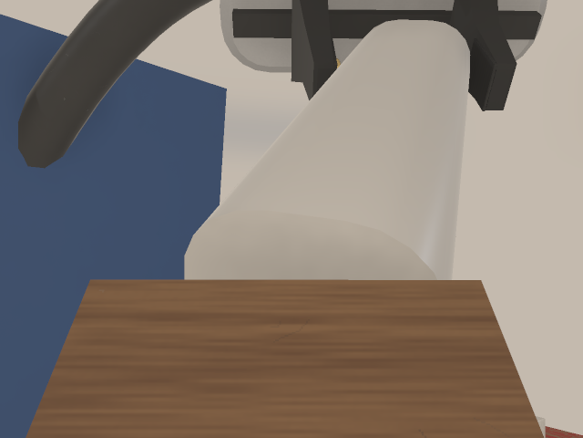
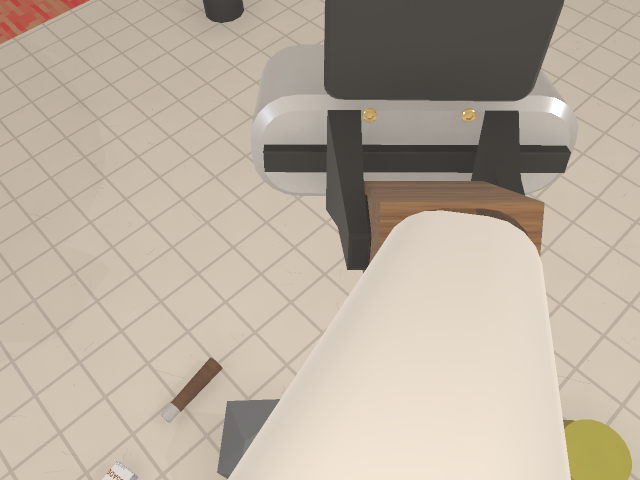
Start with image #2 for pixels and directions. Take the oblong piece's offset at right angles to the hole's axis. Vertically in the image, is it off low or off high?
High
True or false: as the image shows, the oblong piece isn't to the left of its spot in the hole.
False
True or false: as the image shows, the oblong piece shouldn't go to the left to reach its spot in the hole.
True
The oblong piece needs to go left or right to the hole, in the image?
Right
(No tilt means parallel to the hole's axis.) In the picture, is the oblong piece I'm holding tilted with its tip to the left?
No
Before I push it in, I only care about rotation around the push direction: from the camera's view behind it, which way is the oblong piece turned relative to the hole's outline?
Clockwise
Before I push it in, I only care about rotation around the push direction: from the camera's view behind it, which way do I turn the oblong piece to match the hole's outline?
Counterclockwise
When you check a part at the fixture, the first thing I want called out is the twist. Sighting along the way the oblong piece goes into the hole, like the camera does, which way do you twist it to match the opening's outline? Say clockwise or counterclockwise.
counterclockwise
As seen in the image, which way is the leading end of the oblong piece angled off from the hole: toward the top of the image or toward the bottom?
top
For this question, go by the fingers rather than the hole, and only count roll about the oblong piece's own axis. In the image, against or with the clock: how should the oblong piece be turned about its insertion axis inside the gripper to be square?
against the clock
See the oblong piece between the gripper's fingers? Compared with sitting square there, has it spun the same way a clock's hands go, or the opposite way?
It has spun the same way as a clock's hands, by 2°.
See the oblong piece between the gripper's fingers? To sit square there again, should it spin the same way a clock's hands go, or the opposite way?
It should spin the opposite way to a clock's hands, by 2°.
